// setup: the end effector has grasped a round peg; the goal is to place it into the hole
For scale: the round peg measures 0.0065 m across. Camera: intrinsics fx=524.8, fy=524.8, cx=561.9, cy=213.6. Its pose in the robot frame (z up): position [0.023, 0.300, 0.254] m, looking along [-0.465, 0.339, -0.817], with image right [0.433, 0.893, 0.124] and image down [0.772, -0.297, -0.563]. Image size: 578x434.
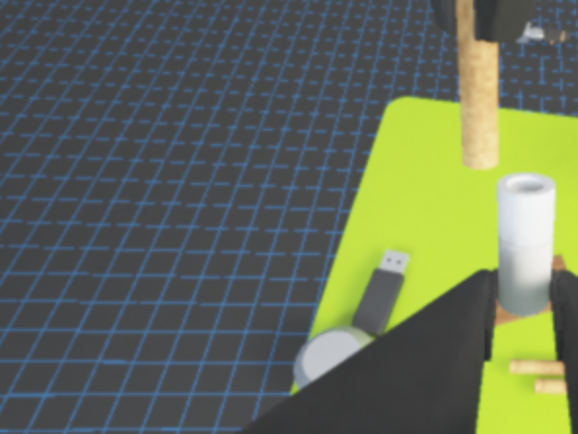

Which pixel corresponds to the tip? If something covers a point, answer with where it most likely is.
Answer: [480, 162]

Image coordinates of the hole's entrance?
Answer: [526, 184]

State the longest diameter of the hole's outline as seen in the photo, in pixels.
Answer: 33 px

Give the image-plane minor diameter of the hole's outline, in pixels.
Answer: 13 px

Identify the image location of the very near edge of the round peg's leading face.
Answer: [479, 169]

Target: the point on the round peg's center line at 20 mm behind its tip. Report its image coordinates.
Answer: [477, 51]

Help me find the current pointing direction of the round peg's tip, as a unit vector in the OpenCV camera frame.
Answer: [-0.05, 0.89, 0.45]

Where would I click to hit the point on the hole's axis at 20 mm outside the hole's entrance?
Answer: [528, 83]

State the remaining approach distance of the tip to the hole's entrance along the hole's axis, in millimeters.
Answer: 6.2 mm

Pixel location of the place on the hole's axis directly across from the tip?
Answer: [527, 154]

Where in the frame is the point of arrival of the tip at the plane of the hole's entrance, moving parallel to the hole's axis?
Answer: [480, 193]

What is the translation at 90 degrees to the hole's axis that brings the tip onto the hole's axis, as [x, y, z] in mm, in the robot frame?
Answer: [-0.3, 9.8, -1.9]

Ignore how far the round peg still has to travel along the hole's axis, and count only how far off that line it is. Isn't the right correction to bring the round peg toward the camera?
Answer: No

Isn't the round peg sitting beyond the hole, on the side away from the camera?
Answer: No

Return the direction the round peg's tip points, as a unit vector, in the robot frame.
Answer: [0.46, -0.16, -0.88]
